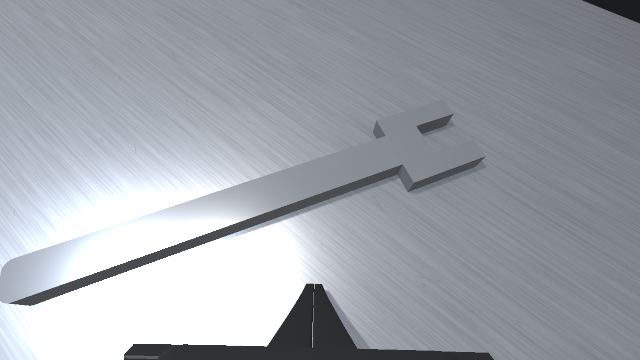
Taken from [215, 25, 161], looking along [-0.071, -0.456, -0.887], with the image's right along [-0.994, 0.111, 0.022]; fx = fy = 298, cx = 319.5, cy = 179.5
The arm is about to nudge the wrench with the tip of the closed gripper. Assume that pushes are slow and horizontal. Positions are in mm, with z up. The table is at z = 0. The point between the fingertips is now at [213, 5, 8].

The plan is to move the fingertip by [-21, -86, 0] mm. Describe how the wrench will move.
It slides, and turns counterclockwise by about 15° (seen from above).
